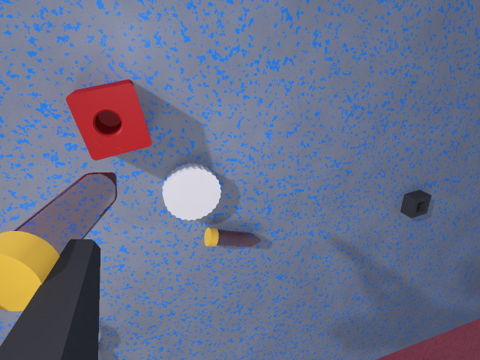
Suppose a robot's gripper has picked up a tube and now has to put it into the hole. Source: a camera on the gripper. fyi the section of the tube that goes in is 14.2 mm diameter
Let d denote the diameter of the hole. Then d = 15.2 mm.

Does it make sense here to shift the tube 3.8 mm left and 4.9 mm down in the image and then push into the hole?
Not yet. That move goes the wrong way. Tilt the tube's back end 21° right, pivoting on its leading end. Move the tube 3.8 mm left and 4.9 mm up in the image. Then push it straight in.
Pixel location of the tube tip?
(112, 176)
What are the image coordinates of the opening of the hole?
(108, 123)
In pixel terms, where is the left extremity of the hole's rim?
(95, 124)
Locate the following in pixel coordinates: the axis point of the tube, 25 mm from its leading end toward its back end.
(79, 207)
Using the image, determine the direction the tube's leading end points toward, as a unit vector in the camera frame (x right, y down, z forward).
[0.00, -0.42, 0.91]
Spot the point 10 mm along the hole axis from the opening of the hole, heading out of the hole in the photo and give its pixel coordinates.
(107, 127)
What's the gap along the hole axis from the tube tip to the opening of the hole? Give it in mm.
Hard to tell when looking along the axis: probably 66 to 87 mm. A side view would settle it.
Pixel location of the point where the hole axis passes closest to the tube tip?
(99, 166)
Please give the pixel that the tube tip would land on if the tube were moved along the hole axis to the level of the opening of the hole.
(116, 130)
